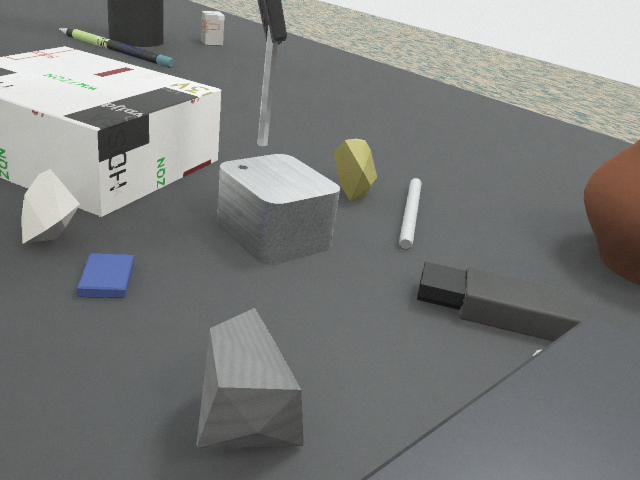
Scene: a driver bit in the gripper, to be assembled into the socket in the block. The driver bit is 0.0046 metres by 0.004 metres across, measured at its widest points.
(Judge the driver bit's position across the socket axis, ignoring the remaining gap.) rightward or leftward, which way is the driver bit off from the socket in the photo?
rightward
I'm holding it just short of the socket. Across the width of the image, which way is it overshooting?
To the right.
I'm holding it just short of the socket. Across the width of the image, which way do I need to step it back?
To the left.
